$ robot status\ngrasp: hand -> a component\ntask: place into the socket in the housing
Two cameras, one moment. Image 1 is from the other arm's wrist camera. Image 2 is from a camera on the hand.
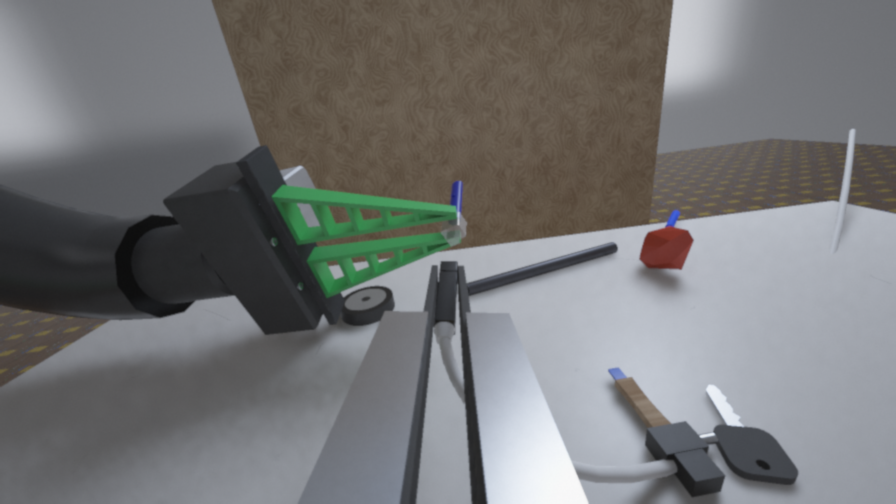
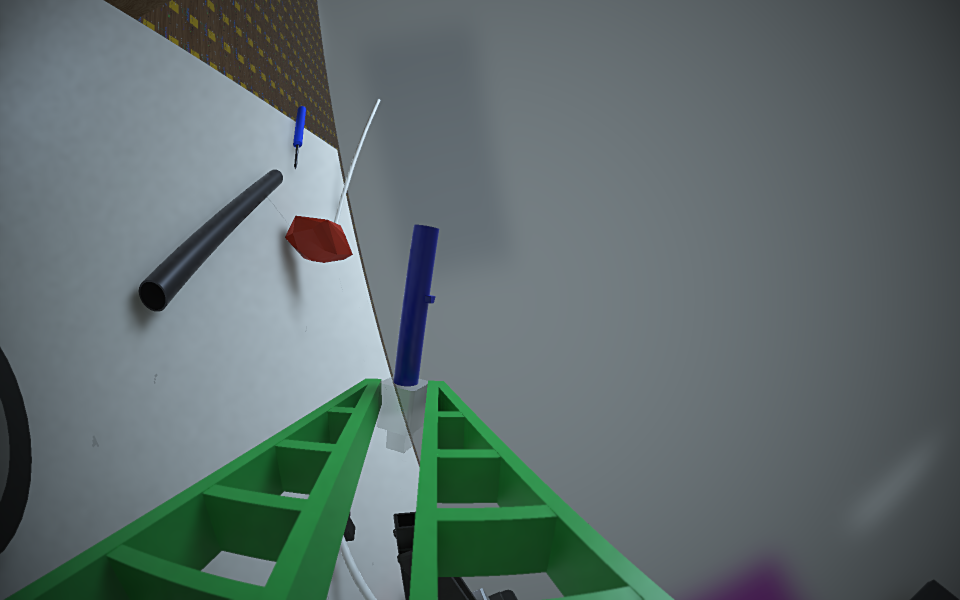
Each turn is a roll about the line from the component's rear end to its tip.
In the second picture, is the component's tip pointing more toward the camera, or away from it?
Away

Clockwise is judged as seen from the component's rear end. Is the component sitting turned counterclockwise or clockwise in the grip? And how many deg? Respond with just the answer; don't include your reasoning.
21 degrees clockwise

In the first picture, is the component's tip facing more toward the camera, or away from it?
Toward

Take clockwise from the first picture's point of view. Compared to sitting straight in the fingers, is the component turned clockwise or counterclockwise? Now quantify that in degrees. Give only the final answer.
21 degrees counterclockwise
